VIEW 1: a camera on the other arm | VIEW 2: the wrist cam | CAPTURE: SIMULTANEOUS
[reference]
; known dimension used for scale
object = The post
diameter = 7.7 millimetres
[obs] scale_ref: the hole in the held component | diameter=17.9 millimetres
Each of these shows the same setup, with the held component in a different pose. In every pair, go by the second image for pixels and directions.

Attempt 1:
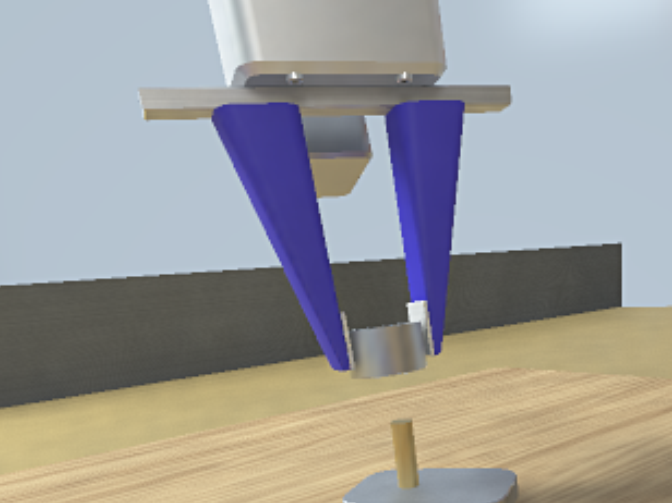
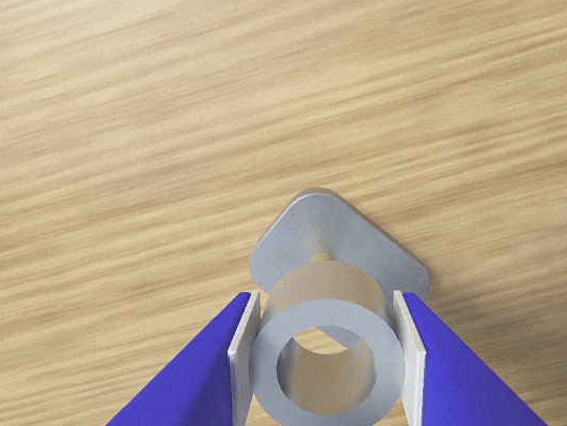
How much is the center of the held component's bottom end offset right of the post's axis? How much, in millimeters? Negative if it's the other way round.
0.7
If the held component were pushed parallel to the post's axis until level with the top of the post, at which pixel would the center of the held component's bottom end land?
(325, 279)

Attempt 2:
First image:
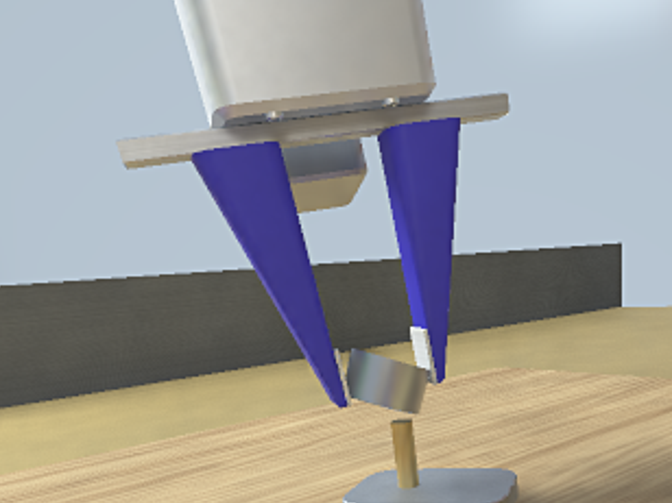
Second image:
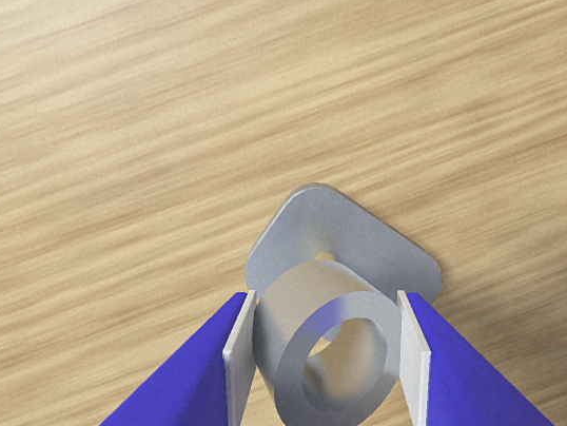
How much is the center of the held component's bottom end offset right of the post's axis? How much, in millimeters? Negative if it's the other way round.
-5.9
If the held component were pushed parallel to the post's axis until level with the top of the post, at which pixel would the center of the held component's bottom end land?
(309, 302)

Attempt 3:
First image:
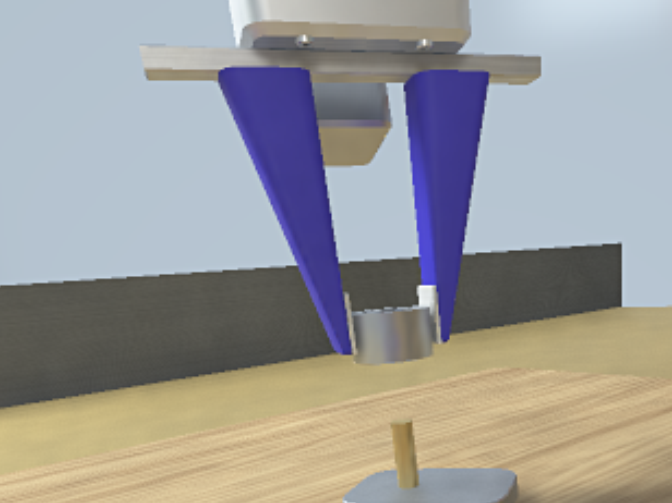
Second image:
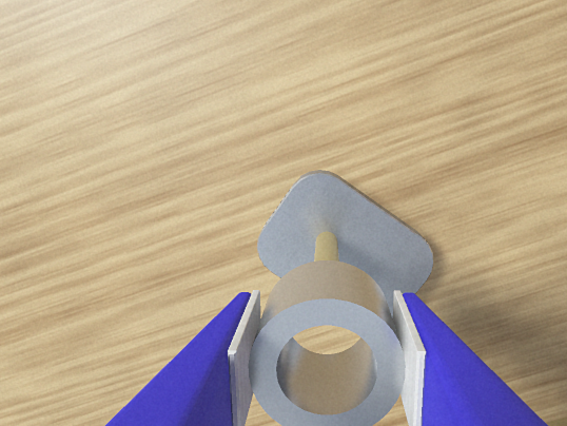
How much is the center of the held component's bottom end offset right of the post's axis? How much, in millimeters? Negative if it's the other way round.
0.0
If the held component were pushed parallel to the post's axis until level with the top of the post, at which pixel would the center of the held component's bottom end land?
(326, 272)

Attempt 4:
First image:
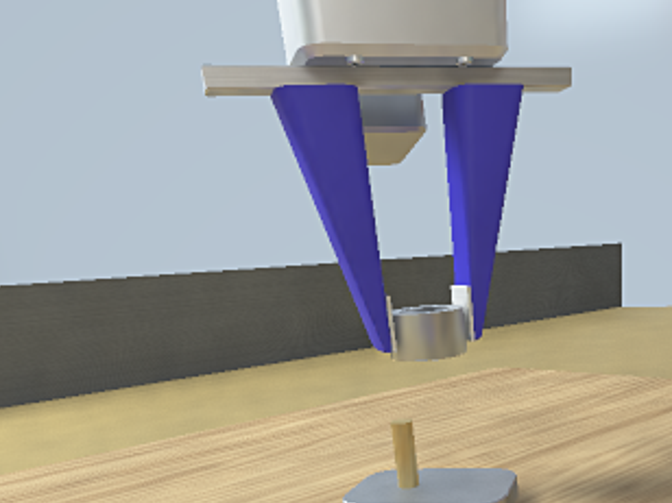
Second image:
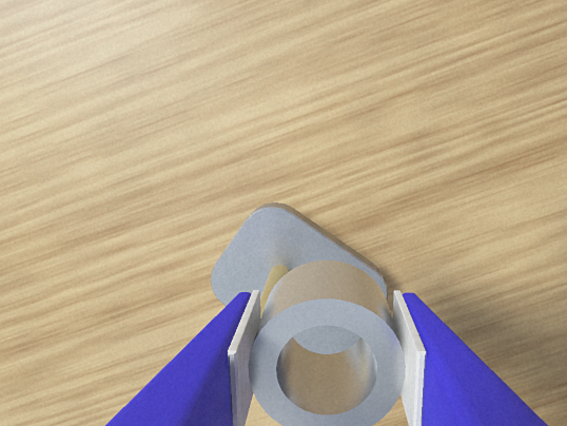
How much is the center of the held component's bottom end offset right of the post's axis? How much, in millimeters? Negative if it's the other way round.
14.4
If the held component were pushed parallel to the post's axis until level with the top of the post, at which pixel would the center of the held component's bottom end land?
(325, 277)
